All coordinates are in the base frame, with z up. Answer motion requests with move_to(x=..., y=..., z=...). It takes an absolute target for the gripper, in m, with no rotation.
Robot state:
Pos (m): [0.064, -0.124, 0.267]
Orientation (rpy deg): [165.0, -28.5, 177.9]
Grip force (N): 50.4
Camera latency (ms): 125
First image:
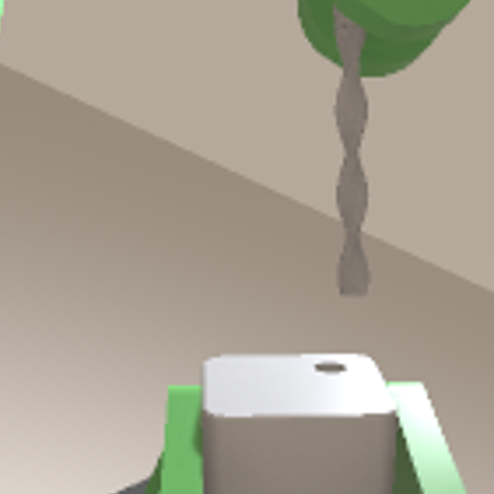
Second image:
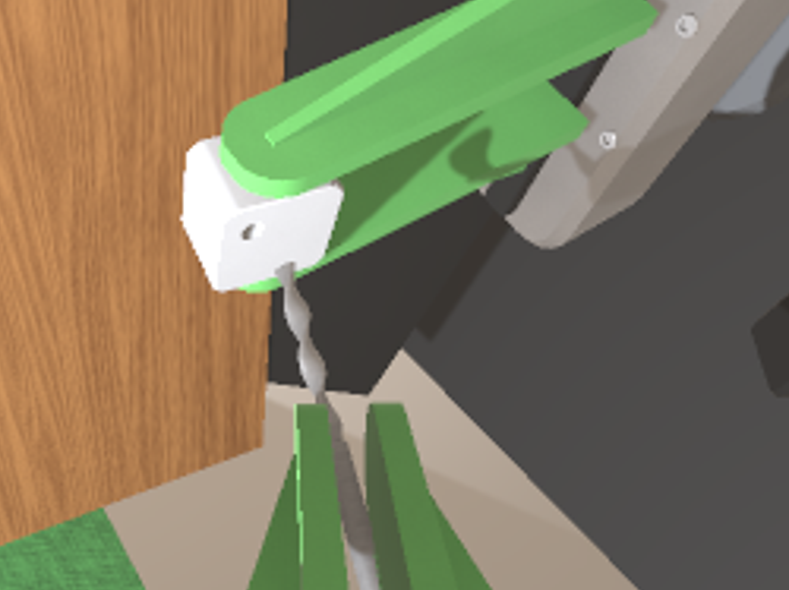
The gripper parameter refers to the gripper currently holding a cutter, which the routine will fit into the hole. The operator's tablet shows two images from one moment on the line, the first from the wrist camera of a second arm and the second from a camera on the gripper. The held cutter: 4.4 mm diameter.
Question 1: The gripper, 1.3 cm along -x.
move_to(x=0.051, y=-0.124, z=0.267)
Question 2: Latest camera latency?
125 ms
